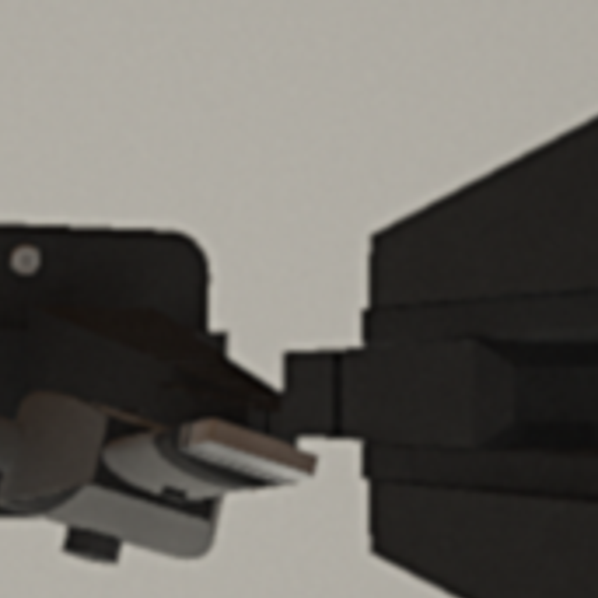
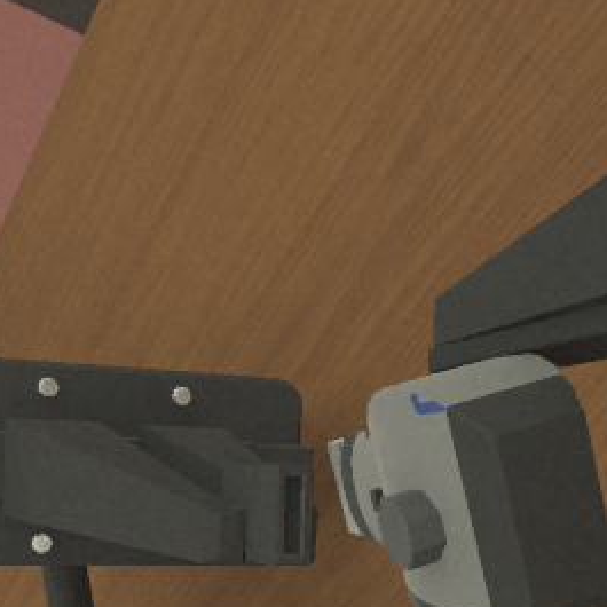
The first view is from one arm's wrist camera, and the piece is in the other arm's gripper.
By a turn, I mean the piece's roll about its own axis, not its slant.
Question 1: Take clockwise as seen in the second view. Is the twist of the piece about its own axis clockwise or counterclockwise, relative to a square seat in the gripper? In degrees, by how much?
Counterclockwise, 17°
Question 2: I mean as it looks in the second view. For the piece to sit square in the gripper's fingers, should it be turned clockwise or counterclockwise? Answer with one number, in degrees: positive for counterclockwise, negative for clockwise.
-17
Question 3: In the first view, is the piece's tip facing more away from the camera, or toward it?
Toward
